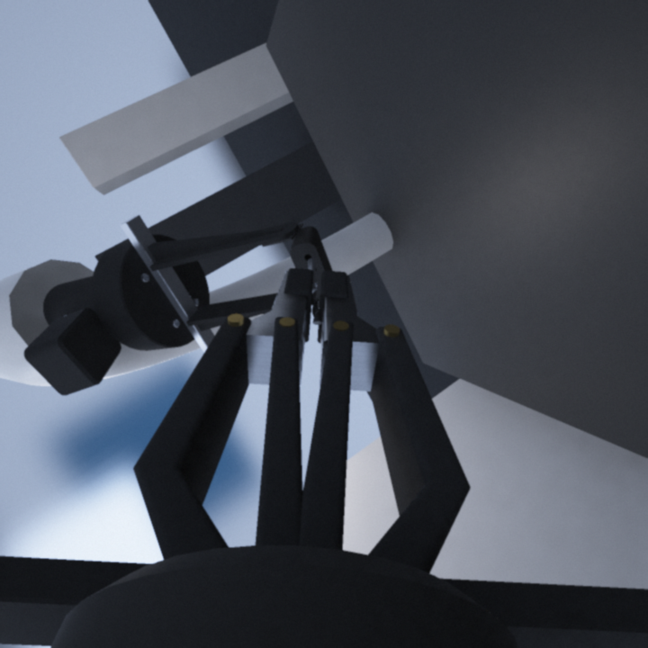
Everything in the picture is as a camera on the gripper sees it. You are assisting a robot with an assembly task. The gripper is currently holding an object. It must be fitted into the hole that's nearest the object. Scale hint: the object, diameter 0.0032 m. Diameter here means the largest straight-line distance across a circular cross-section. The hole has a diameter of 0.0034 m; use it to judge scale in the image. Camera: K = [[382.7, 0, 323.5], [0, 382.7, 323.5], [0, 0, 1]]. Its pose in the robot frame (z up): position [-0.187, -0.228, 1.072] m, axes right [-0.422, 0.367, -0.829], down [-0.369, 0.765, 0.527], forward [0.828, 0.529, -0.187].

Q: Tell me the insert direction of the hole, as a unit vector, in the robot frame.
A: [0.89, 0.02, -0.46]
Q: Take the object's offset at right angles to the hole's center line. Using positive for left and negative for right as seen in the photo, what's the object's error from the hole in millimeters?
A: -1.6 mm
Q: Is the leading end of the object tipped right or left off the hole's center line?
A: Left
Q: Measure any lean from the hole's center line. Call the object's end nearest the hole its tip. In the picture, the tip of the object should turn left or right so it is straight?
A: right
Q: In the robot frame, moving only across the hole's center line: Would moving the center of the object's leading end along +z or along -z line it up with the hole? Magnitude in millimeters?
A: +z, 1.5 mm
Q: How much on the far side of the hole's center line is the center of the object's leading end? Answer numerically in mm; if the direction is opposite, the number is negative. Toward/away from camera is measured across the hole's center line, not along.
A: -0.6
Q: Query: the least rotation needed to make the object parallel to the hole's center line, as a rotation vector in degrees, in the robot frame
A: [1, 4, 2]
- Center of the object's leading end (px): (311, 261)
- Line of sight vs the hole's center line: 24 degrees
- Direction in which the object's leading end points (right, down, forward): [-0.07, -0.56, 0.82]
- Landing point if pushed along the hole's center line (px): (311, 256)
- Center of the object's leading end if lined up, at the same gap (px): (307, 262)
